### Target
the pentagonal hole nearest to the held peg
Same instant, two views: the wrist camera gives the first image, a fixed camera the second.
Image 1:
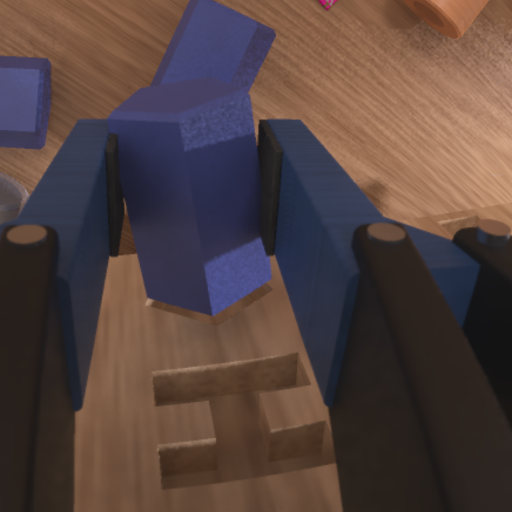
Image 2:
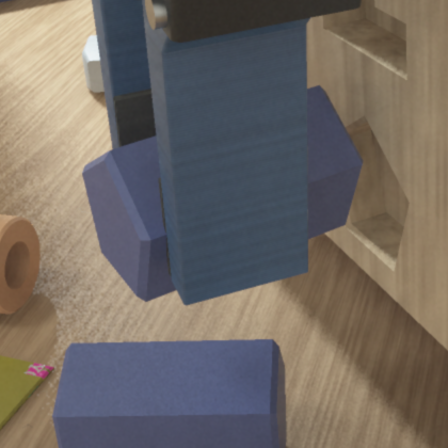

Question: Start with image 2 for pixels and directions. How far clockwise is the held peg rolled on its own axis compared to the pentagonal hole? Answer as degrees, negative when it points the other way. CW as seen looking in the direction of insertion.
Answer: 4

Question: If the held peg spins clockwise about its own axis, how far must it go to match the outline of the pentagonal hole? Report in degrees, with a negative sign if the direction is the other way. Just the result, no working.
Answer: -4

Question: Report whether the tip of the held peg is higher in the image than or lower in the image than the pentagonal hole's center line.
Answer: Higher

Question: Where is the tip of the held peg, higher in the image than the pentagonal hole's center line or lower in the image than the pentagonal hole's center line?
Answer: Higher

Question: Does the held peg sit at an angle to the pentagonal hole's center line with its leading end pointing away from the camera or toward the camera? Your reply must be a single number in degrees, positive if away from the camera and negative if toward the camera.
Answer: 4

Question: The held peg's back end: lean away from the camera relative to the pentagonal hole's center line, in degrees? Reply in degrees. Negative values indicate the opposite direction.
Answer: -4

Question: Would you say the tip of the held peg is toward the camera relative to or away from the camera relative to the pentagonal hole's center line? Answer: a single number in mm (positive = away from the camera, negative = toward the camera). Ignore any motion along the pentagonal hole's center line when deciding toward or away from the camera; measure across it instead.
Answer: -6.8

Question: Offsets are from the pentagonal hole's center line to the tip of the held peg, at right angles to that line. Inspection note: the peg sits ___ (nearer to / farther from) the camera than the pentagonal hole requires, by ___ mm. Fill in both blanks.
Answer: Nearer to, 6.8 mm

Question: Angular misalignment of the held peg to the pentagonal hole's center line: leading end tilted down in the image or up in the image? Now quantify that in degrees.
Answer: Up, 3°

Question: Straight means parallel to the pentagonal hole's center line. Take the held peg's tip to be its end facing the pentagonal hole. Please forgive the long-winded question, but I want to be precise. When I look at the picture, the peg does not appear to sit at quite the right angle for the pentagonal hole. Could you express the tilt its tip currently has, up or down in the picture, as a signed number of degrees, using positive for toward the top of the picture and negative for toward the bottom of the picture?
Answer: +3°
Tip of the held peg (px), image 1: (208, 282)
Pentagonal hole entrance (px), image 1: (207, 286)
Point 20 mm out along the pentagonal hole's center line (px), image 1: (202, 214)
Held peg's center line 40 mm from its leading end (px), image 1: (179, 110)
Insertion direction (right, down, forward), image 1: [0.08, 0.93, 0.36]
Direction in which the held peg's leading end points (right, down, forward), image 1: [0.17, 0.92, 0.36]
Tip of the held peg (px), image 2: (325, 150)
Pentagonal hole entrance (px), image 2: (366, 191)
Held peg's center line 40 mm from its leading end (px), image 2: (129, 218)
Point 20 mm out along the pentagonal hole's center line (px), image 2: (274, 219)
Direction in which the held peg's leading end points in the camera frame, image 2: [0.85, -0.28, 0.45]
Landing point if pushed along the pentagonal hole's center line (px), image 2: (367, 138)
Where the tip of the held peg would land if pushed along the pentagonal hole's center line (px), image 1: (210, 314)

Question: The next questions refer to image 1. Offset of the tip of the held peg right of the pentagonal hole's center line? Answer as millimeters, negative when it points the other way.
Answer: 0.5

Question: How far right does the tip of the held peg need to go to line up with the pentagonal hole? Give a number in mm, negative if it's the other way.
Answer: -0.5

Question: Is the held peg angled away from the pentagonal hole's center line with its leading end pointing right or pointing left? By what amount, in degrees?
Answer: Right, 5°

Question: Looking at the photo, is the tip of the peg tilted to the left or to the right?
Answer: To the right.
